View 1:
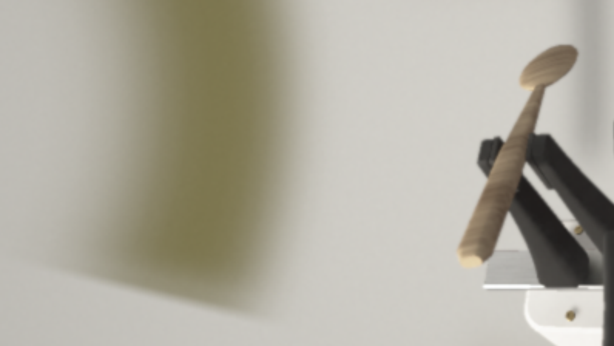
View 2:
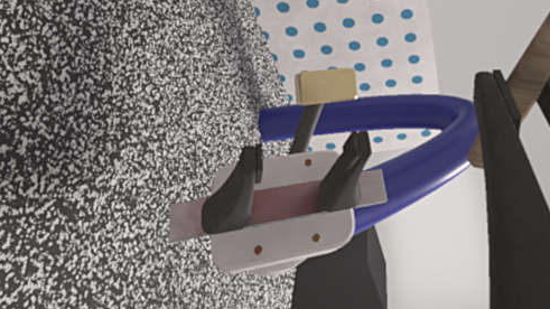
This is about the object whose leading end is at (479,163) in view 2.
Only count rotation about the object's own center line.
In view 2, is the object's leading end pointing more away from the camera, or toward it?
away
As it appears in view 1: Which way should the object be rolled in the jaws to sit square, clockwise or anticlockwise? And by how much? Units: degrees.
clockwise, 8°
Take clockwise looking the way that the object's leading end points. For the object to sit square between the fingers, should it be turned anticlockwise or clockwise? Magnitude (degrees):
anticlockwise, 8°
